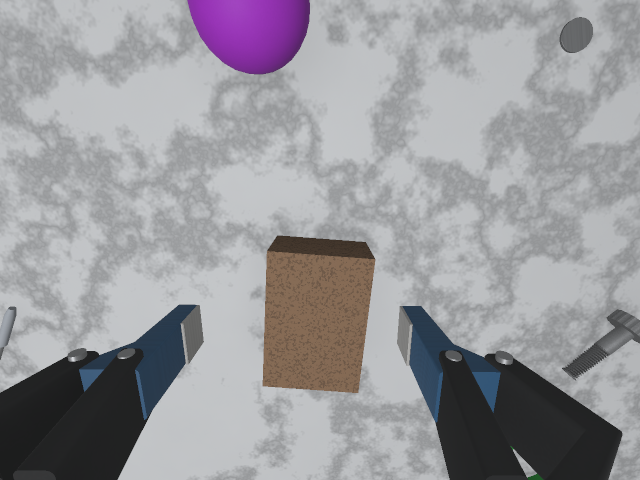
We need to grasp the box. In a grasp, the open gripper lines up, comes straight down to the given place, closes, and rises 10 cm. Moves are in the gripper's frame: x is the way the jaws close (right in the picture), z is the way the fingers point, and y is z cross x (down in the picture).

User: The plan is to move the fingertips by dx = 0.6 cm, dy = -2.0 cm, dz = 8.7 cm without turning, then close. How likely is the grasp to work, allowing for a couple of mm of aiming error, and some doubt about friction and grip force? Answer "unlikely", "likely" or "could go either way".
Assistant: could go either way
